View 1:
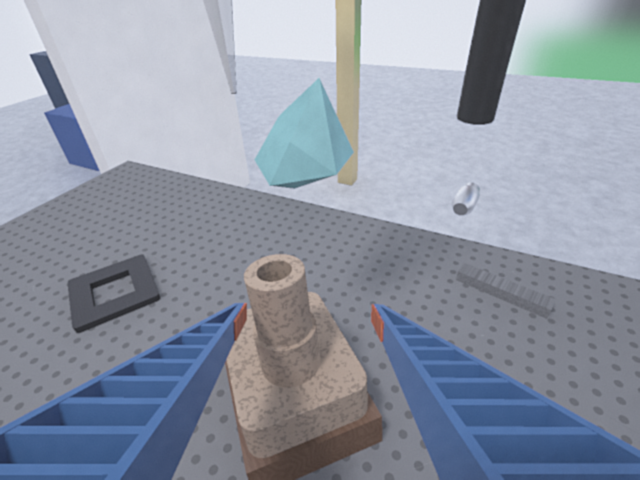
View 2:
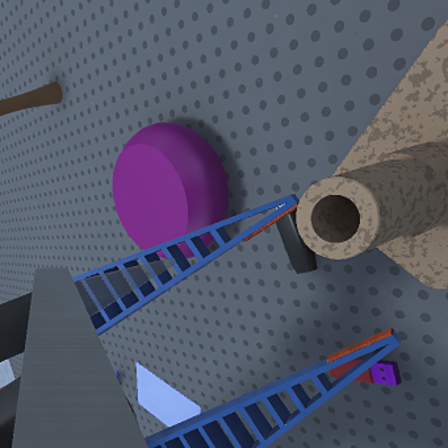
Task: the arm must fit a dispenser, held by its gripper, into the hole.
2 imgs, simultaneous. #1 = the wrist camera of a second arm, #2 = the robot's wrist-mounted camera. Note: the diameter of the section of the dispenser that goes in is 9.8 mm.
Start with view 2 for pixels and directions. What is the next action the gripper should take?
Tilt the dispenser's tail end 3 degrees toward the top of the picture and 3 degrees toward the viewer, pivoting on its tip. Move the dispenser 4 mm toward the bottom of the picture and 3 mm away from the viewer. Then slide it straight in.
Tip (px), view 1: [233, 93]
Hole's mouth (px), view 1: [274, 270]
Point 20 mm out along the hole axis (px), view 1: [266, 230]
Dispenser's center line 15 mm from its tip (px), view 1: [225, 44]
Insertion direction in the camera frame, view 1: [0.09, 0.85, 0.51]
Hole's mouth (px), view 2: [334, 219]
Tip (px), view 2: [173, 261]
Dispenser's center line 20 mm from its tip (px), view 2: [111, 286]
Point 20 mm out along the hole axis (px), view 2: [295, 233]
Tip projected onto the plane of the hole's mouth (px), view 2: [339, 203]
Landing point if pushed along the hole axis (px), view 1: [267, 266]
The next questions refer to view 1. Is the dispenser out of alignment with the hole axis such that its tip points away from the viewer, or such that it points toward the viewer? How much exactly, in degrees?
4 degrees away
